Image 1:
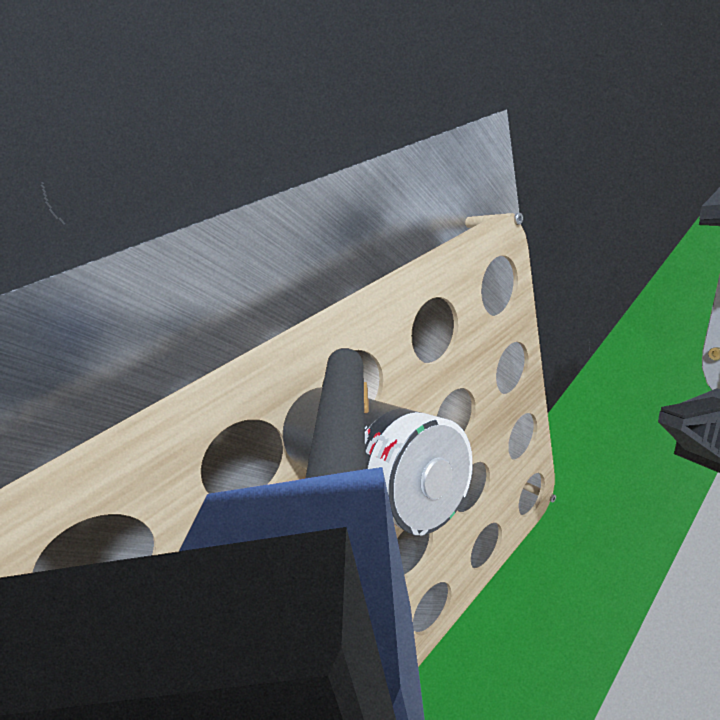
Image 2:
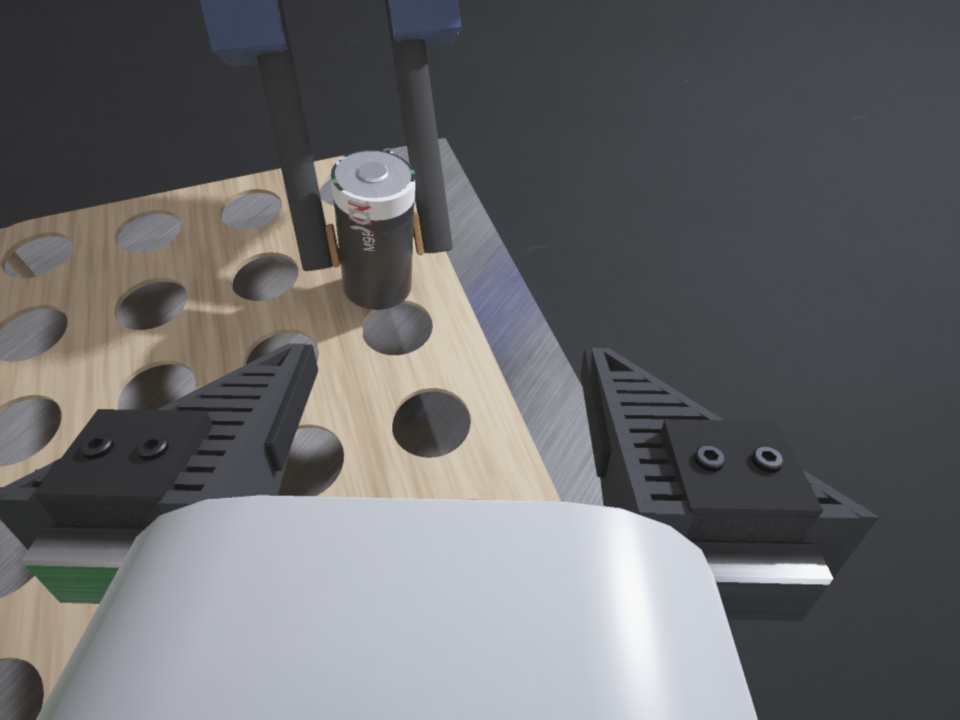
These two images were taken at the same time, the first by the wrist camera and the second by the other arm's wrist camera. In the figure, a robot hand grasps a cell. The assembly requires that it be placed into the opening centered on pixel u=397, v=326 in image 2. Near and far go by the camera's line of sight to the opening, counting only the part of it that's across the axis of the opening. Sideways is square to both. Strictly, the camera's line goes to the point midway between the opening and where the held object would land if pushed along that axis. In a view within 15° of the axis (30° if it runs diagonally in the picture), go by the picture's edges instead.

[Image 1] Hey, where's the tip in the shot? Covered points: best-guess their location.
[319, 427]
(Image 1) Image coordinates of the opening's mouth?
[353, 387]
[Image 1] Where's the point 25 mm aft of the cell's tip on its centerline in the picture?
[366, 448]
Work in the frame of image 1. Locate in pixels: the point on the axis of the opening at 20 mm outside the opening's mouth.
[392, 403]
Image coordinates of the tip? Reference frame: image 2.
[377, 284]
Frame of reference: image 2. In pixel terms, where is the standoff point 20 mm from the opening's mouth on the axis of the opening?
[390, 290]
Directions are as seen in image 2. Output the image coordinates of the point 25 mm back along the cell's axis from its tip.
[375, 234]
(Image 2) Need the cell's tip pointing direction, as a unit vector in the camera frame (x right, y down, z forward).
[-0.12, 0.59, 0.80]
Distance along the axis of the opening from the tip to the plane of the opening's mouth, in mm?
4.4 mm
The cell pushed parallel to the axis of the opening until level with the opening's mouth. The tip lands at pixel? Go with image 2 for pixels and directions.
[379, 292]
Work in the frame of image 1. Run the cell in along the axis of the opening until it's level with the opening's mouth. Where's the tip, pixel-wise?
[312, 423]
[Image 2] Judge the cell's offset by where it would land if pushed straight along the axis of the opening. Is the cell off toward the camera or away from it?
away
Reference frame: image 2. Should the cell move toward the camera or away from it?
toward
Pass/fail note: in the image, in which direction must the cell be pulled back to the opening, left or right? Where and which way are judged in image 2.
Right
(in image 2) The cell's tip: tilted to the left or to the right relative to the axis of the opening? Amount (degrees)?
6 deg left
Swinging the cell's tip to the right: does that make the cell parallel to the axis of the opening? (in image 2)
yes
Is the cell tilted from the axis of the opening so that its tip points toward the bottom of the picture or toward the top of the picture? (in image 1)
down
